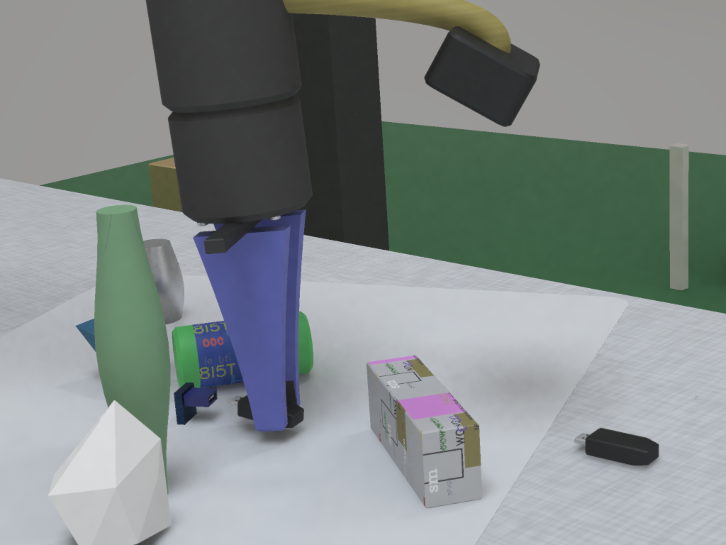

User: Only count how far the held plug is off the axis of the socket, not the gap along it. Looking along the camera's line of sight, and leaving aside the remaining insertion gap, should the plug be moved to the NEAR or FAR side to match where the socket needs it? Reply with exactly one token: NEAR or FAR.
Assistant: FAR

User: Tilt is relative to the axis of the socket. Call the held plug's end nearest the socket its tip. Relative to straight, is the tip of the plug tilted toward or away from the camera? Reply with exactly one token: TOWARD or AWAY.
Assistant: AWAY

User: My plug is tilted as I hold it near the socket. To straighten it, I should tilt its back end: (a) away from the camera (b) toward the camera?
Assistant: a

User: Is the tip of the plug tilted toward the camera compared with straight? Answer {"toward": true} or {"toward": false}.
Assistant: {"toward": false}

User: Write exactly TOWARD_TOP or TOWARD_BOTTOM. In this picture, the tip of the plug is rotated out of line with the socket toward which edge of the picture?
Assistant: TOWARD_TOP

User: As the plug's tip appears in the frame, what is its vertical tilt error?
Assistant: Tip tilted up
